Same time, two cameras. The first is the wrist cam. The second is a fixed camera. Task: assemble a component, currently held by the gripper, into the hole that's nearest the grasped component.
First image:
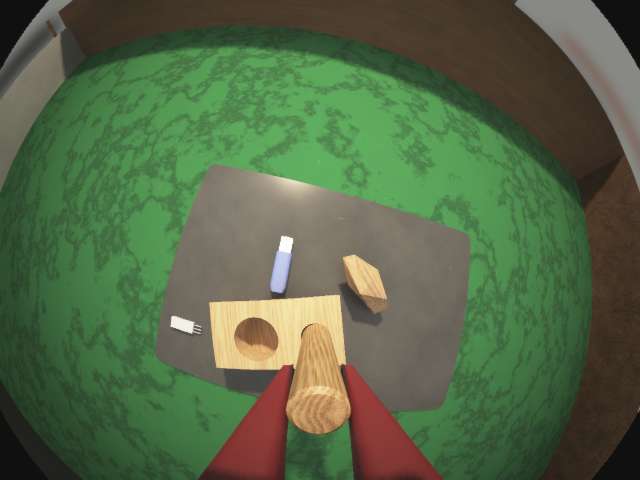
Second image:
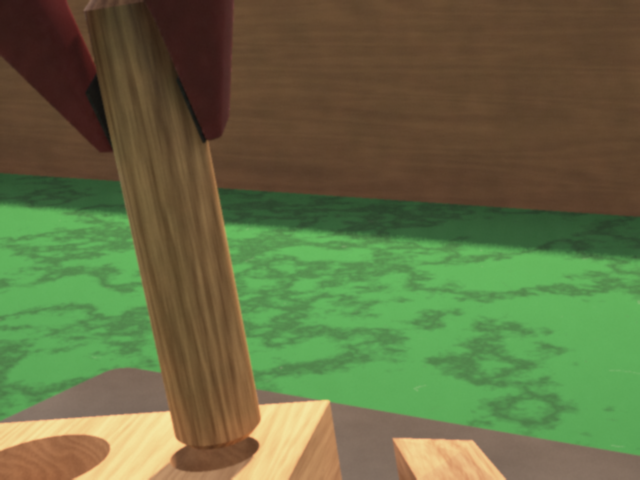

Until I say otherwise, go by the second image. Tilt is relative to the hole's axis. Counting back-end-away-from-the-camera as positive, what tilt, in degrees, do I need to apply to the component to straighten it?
3 degrees
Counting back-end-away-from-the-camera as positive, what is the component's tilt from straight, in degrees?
-3 degrees
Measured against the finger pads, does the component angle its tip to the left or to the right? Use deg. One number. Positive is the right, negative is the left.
0
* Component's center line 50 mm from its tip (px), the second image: [179, 235]
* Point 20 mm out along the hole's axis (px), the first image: [314, 342]
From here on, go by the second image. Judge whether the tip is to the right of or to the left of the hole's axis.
Right
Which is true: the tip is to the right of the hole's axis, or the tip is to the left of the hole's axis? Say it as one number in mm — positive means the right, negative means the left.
1.9
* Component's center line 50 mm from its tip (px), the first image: [317, 359]
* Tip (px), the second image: [219, 433]
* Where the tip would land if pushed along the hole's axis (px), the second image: [222, 450]
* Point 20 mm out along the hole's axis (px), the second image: [200, 374]
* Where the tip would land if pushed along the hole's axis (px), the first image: [316, 335]
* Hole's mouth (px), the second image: [214, 452]
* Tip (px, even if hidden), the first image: [316, 336]
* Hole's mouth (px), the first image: [314, 336]
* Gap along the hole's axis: 4.5 mm
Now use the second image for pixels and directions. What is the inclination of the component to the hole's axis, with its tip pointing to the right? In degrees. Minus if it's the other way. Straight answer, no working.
1
